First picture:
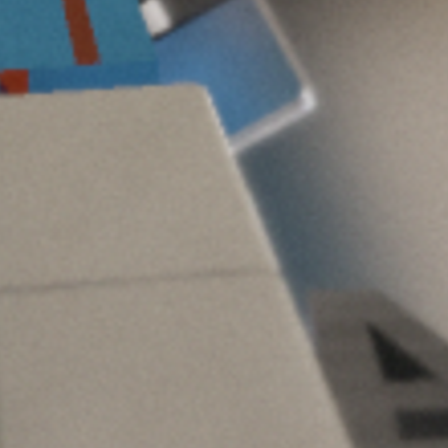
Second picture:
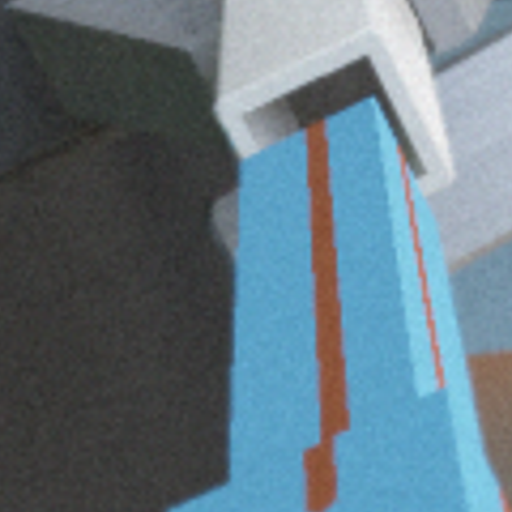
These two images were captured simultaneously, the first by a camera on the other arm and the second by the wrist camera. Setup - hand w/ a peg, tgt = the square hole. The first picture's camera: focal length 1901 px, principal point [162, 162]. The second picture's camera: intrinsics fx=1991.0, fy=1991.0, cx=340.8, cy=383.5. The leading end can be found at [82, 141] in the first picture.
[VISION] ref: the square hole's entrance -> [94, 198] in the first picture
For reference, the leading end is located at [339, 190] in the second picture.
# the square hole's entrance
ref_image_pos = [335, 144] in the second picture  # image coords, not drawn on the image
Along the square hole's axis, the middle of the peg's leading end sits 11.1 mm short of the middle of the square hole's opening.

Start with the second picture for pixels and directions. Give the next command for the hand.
It's lined up and straight, so slide it straight in.
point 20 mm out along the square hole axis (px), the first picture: [74, 102]
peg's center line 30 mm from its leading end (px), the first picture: [57, 22]
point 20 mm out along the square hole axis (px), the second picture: [342, 228]
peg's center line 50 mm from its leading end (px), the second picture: [365, 480]
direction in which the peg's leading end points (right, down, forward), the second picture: [-0.03, -0.44, 0.90]
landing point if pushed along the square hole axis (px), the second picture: [335, 145]
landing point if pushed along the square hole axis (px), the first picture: [93, 197]
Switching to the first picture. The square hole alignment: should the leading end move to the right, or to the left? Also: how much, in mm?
0 mm
